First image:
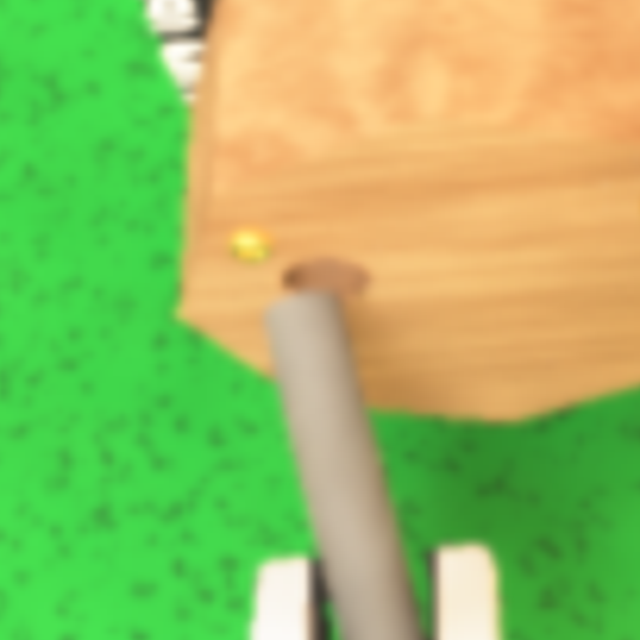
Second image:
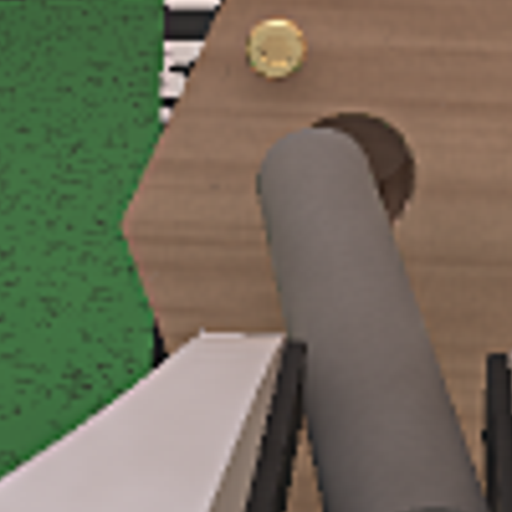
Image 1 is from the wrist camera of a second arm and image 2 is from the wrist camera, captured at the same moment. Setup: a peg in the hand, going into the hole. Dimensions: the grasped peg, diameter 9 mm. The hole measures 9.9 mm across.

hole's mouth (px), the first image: (327, 281)
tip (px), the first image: (301, 307)
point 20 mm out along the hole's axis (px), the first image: (327, 443)
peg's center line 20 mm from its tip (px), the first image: (342, 476)
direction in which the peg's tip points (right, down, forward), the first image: [-0.29, -0.90, 0.33]
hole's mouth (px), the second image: (351, 176)
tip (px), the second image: (313, 180)
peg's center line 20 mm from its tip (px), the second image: (349, 308)
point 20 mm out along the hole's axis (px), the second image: (339, 247)
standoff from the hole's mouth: 3 mm
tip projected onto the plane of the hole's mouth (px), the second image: (316, 170)
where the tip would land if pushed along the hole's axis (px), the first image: (301, 282)
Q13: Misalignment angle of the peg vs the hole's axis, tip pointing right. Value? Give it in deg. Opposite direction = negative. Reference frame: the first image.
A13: -13
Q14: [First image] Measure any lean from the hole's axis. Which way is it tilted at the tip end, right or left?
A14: left
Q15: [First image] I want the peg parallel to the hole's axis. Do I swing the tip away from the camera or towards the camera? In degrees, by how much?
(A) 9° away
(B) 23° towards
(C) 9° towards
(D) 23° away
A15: A
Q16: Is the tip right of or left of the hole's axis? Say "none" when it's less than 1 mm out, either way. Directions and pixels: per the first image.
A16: left
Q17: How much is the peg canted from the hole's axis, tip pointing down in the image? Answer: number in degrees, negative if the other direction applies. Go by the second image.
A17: -11
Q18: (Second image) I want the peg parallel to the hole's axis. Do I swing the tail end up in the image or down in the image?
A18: up
